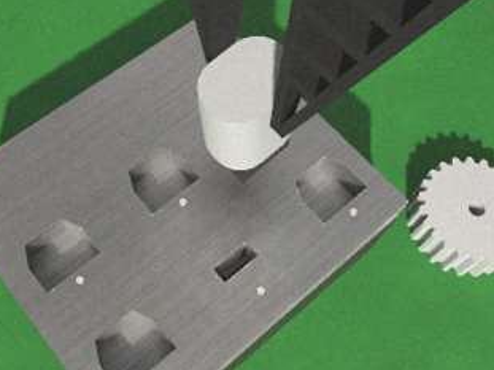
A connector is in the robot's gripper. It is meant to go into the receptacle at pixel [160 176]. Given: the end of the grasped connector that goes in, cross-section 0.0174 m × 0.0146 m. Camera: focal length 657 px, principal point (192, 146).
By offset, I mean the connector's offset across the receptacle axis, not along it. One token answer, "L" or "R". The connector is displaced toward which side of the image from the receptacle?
R
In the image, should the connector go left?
Yes
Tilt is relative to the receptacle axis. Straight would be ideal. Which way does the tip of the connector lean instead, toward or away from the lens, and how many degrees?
Away from the lens, 5°
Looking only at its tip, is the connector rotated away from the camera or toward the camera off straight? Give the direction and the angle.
Away from the camera, 5°
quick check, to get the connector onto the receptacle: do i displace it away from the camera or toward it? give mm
toward the camera, 6.9 mm
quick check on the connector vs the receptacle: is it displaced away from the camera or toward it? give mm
away from the camera, 6.9 mm
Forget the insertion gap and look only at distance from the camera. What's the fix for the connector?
Move it toward the camera.
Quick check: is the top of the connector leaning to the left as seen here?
Yes.
